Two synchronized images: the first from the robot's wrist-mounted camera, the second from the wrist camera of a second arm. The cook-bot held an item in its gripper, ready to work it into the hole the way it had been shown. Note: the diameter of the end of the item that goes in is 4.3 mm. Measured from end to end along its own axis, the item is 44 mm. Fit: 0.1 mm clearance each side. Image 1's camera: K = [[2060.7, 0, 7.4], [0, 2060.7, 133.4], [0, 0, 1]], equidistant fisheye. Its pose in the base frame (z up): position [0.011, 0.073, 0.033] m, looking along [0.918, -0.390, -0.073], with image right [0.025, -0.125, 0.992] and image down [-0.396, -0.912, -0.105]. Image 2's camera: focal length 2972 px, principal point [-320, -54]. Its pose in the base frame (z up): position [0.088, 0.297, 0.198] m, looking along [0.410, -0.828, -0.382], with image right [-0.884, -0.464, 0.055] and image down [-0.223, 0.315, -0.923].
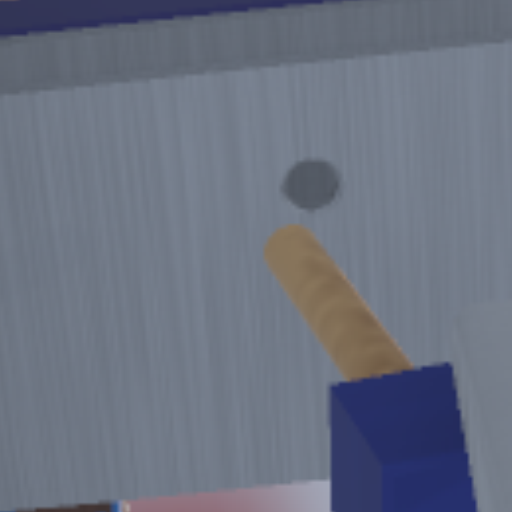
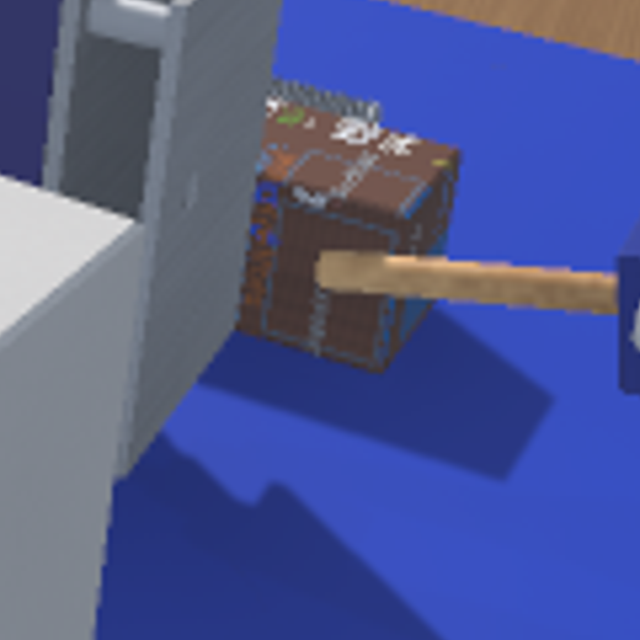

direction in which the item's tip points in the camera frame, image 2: [-0.87, -0.03, 0.49]
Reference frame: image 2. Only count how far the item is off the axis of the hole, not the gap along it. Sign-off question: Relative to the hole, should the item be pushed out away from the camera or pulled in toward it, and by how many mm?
Out away from the camera, 1.1 mm
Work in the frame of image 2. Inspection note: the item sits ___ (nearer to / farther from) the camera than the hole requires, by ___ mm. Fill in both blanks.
Nearer to, 1.1 mm
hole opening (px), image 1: [312, 187]
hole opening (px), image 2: [190, 192]
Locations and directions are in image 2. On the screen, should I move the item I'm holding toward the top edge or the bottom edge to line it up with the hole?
top
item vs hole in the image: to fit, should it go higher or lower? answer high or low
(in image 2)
high
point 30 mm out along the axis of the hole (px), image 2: [450, 262]
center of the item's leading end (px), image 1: [290, 250]
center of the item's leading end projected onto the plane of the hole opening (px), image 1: [270, 160]
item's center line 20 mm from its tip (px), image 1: [375, 368]
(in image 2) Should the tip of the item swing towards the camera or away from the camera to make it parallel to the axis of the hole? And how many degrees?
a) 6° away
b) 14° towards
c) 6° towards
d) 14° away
c
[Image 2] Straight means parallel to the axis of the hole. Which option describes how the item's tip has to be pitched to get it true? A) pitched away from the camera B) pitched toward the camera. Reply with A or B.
B
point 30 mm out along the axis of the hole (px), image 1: [356, 361]
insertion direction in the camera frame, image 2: [-0.88, -0.22, 0.41]
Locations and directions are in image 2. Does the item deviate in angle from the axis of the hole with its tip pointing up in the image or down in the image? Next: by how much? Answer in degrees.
10° down
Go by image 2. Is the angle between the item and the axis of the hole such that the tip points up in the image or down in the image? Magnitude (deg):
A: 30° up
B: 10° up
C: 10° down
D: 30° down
C
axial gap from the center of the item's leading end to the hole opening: 17.0 mm
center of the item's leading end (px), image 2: [323, 268]
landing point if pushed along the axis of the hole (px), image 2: [178, 228]
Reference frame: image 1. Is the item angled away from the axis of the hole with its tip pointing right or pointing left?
left
